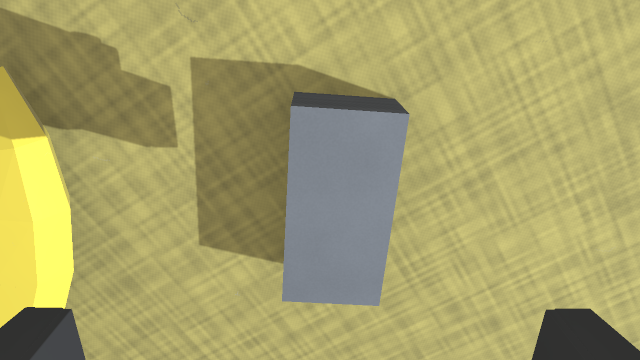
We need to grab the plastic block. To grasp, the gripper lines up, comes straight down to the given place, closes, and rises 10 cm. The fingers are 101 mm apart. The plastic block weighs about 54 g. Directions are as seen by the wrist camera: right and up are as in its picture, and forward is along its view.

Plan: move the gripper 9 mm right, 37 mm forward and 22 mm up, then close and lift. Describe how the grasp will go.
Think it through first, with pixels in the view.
Open fingertips: (180, 226) and (500, 228)
Their height above the table: 30 mm
Way in: clear.
Between the pads: nothing. They close 7 mm short of it.
Answer: The fingers miss it, and close on air.

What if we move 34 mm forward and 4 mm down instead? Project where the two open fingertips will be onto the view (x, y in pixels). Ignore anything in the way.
(148, 312) and (476, 312)

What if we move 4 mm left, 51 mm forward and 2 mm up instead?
(158, 279) and (447, 280)

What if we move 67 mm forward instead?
(183, 274) and (444, 275)

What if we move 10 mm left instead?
(36, 344) and (488, 344)
